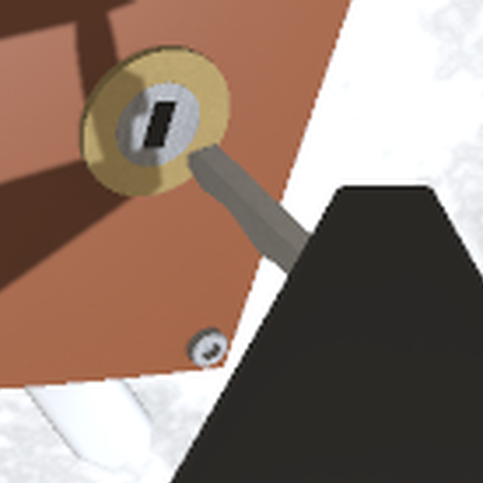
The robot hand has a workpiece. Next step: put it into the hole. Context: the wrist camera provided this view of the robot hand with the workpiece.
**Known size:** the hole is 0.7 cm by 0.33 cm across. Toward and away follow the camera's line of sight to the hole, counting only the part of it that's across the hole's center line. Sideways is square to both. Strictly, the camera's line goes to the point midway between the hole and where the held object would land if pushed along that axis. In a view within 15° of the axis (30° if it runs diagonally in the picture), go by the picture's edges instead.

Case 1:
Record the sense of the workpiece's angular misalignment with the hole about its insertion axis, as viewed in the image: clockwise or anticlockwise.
anticlockwise

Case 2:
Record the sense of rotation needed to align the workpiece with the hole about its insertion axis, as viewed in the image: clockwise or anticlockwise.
clockwise

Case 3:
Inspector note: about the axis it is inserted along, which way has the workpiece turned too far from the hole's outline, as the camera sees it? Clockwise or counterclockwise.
counterclockwise

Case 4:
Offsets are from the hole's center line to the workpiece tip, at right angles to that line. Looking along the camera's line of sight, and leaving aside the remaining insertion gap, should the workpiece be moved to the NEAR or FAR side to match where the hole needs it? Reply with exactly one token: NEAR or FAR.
FAR

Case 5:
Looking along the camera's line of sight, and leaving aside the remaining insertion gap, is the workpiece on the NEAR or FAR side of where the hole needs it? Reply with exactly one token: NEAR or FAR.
NEAR
